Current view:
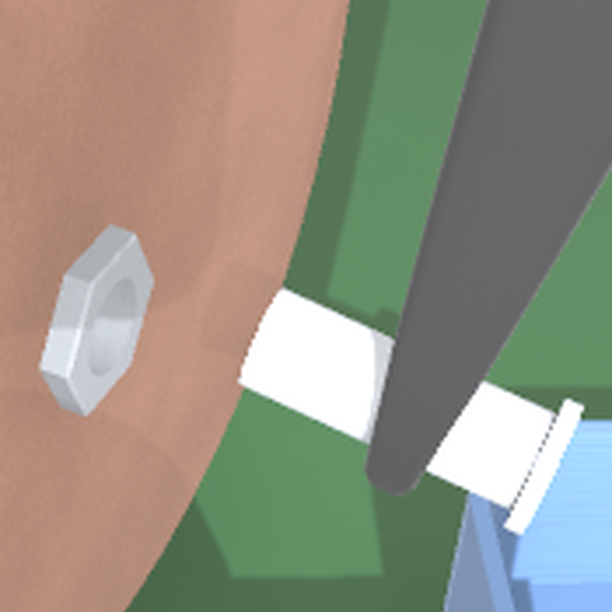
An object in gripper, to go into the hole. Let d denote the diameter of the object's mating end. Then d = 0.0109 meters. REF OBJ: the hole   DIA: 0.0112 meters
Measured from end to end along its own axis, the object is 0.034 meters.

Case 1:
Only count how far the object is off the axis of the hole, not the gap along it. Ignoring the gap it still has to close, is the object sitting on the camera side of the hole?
Yes

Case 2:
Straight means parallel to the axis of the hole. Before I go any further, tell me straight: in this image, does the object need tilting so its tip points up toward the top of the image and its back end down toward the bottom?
No

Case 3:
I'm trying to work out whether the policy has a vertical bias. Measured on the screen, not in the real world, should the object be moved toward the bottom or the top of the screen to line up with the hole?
Bottom

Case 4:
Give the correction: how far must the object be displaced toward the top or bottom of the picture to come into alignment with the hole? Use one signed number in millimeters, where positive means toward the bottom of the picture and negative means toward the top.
+4.4 mm

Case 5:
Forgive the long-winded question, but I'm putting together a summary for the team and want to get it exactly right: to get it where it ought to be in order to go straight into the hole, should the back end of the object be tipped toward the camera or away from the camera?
Toward
